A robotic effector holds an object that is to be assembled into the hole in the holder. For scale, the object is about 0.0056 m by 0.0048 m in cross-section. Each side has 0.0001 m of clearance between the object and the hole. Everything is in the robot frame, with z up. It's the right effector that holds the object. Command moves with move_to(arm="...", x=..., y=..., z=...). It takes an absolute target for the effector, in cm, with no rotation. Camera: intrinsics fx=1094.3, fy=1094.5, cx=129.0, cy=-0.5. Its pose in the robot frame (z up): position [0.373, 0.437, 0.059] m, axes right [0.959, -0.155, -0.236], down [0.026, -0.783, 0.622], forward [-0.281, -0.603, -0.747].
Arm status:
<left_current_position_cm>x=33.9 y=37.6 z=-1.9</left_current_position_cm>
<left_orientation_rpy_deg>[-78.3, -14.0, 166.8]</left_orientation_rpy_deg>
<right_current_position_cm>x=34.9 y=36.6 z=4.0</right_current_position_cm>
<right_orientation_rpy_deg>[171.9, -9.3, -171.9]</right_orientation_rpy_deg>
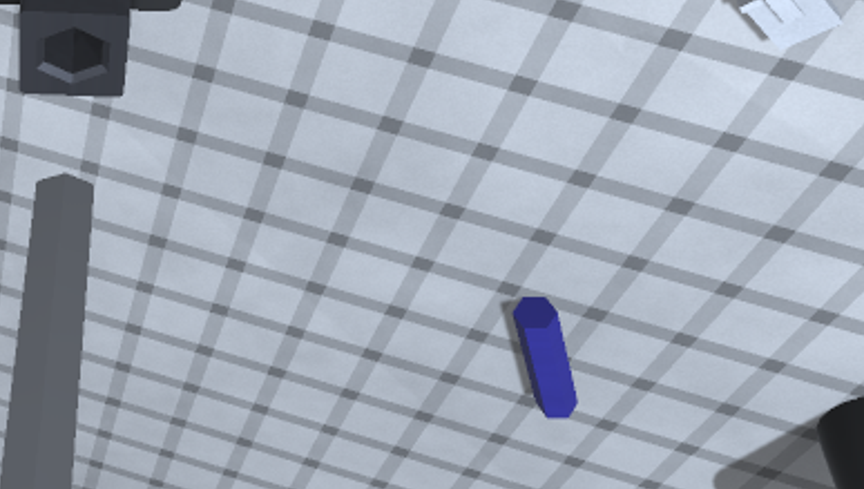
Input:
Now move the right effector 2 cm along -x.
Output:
move_to(arm="right", x=32.9, y=36.6, z=4.0)
